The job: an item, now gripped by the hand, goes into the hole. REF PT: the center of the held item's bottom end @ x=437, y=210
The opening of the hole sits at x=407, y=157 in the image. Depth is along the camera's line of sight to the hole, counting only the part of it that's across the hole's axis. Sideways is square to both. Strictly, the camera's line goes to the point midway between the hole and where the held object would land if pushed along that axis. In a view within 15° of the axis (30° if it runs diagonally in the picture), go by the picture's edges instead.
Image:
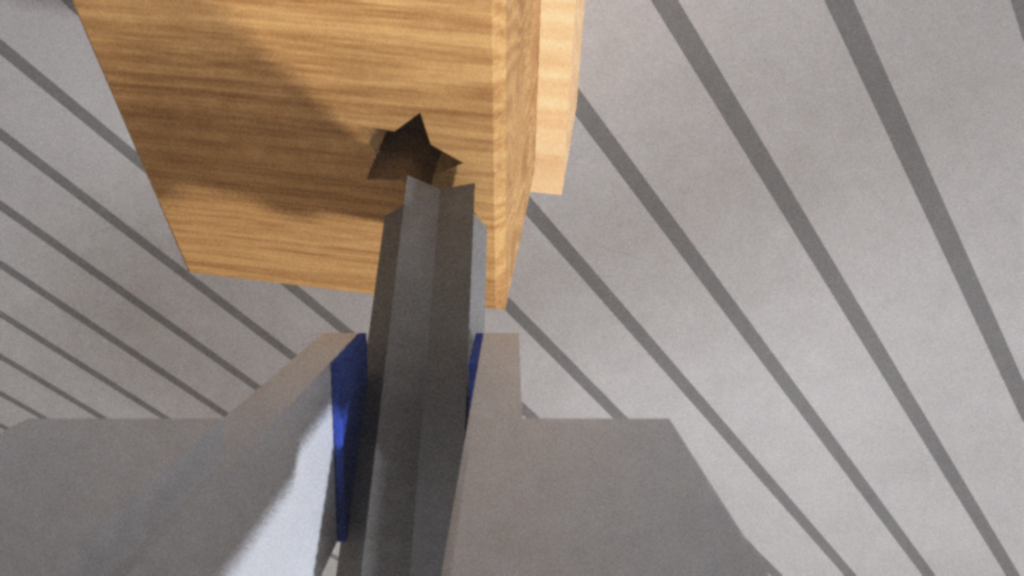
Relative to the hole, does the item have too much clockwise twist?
Yes.
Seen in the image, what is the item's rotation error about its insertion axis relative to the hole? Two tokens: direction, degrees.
clockwise 27
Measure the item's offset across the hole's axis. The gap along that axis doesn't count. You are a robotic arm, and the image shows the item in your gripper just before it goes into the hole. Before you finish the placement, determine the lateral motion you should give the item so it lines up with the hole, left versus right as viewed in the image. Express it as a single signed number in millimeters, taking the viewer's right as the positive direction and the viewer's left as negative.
-7 mm
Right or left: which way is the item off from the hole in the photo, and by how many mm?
Right, 7 mm
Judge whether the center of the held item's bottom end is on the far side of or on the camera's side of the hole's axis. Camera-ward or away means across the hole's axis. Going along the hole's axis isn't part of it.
far side
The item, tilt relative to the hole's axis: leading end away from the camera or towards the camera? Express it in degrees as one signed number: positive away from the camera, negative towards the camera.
-3
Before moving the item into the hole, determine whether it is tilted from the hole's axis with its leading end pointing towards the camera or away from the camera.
towards
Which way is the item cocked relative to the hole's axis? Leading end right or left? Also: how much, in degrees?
10° left
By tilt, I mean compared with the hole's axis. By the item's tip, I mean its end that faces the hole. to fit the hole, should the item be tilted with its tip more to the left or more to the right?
right
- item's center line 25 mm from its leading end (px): x=427, y=340
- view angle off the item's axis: 47°
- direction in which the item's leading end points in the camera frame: [0.00, -0.80, 0.60]
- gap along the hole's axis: 4 mm
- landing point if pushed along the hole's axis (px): x=442, y=195
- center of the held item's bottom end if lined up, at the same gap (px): x=401, y=172
